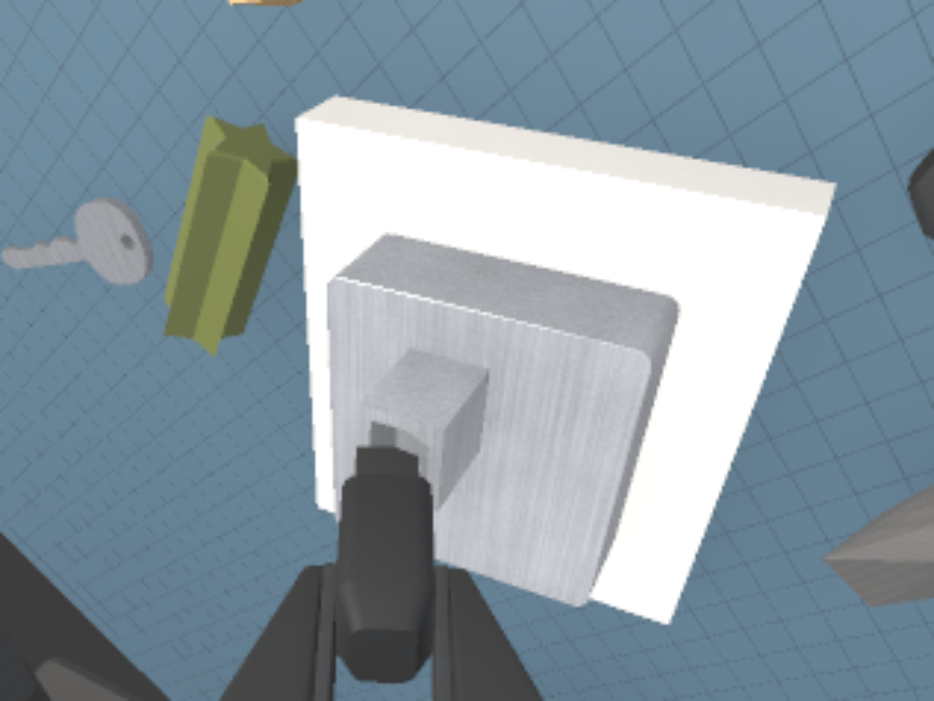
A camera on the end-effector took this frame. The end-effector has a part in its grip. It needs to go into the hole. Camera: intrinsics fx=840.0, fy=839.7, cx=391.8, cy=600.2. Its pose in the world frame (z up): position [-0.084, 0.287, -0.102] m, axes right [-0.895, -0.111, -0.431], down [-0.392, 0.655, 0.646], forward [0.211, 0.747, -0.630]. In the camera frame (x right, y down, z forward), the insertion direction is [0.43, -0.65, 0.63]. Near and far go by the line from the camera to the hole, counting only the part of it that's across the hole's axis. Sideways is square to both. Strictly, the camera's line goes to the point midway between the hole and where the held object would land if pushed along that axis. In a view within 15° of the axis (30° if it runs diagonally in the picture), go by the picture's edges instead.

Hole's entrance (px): (399, 460)
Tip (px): (387, 474)
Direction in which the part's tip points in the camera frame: [0.01, -0.73, 0.68]
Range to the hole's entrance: 15.1 cm
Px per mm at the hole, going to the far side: 4.2
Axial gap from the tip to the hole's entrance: 4.7 mm
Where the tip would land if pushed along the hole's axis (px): (398, 460)
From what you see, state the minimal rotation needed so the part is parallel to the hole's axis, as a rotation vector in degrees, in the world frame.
[-2, 25, 0]
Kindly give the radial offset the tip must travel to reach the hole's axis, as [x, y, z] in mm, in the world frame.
[0.0, -0.1, 0.0]
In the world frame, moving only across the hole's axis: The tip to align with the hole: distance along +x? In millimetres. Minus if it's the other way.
0.0
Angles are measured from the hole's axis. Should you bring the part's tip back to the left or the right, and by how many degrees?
The right, 22°
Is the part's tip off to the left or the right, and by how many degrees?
The left, 22°
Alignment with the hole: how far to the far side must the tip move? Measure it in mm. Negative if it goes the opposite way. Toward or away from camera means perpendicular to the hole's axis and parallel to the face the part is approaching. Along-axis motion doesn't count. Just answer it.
-0.1
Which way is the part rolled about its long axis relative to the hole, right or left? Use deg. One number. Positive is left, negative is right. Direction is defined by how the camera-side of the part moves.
0
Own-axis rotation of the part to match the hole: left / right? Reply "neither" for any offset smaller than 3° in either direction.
neither
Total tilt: 25°
